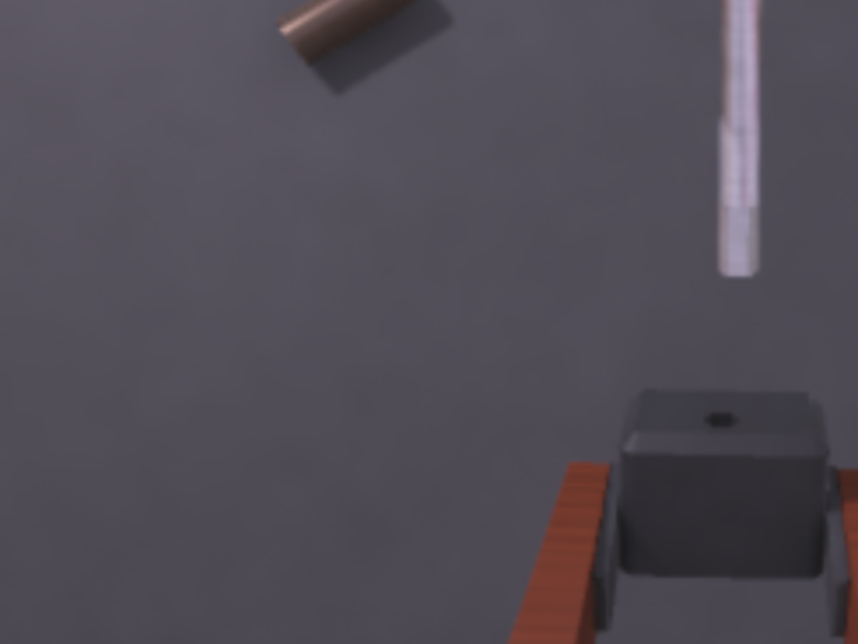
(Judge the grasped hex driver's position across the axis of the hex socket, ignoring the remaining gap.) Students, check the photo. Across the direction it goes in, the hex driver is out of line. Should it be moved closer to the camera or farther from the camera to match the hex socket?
Farther

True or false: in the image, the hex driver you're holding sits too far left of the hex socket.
False

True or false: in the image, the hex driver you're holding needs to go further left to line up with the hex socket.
True

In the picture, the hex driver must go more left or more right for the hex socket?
More left
